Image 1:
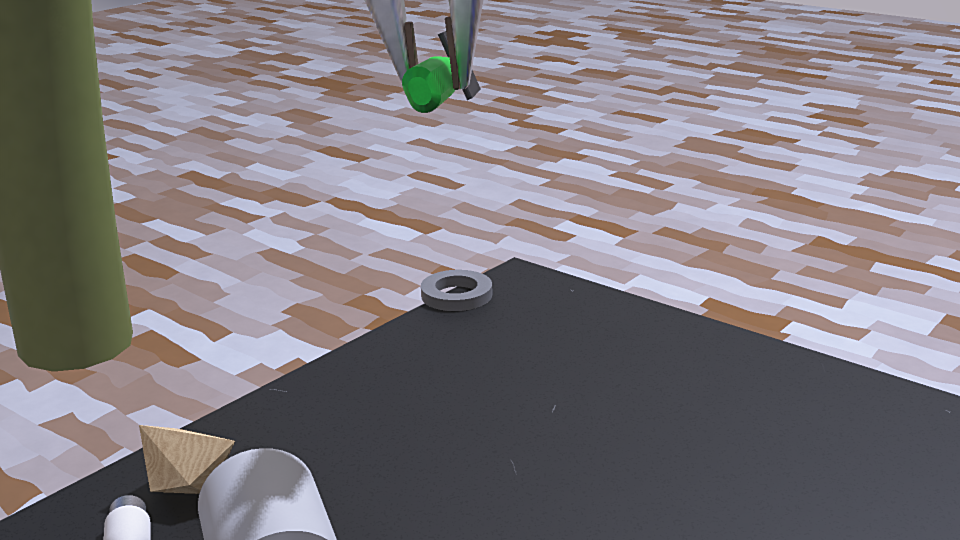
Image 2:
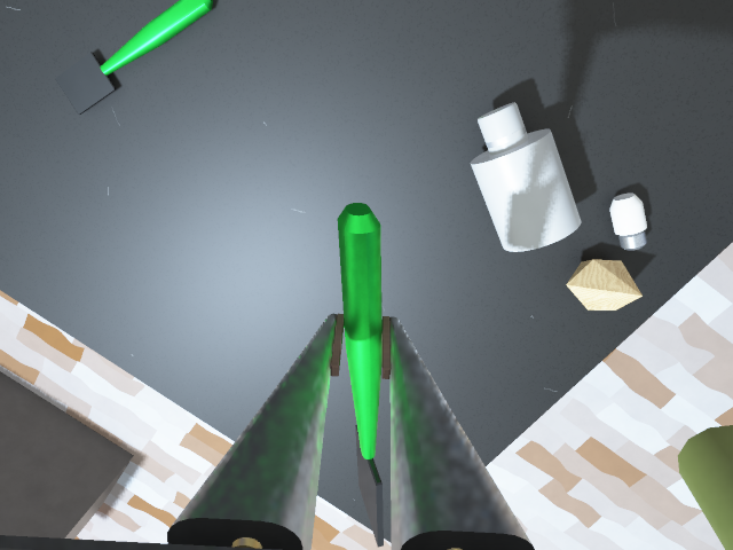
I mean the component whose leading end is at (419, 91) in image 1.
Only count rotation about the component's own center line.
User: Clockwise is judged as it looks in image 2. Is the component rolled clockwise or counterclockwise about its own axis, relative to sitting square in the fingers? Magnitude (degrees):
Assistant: 17.2° counterclockwise
